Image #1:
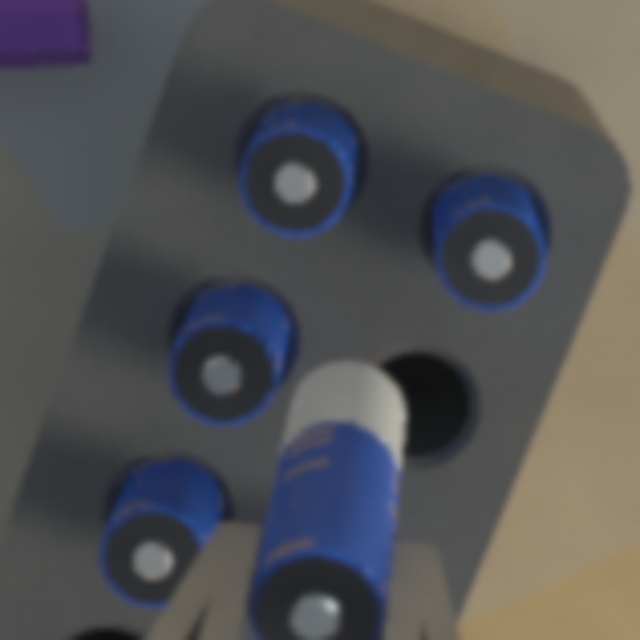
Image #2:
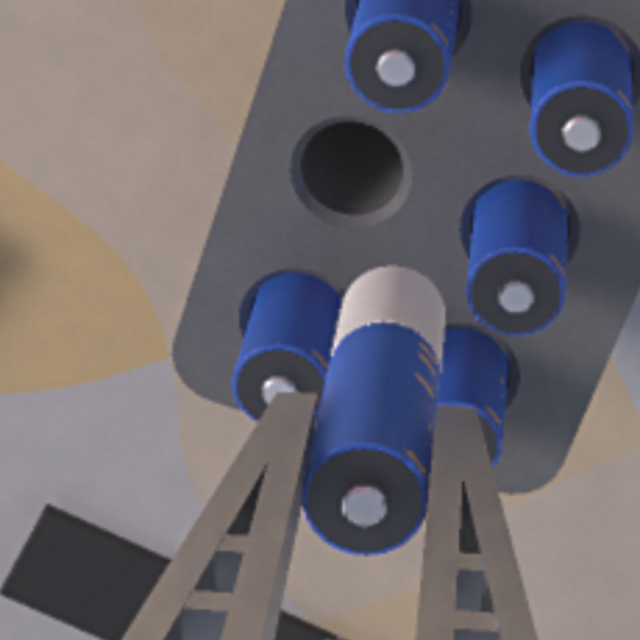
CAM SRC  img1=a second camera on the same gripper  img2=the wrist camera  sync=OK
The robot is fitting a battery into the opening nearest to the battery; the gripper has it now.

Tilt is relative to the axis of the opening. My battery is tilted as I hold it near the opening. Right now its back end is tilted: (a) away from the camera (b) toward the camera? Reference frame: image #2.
b
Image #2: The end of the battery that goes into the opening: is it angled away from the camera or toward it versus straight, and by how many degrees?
Away from the camera, 7°
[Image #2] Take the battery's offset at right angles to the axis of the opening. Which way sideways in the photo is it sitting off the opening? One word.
right
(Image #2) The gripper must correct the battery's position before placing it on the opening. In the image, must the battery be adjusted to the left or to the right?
To the left
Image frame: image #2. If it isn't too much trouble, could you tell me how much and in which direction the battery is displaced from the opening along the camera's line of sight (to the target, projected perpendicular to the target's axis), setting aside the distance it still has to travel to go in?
4 mm away from the camera
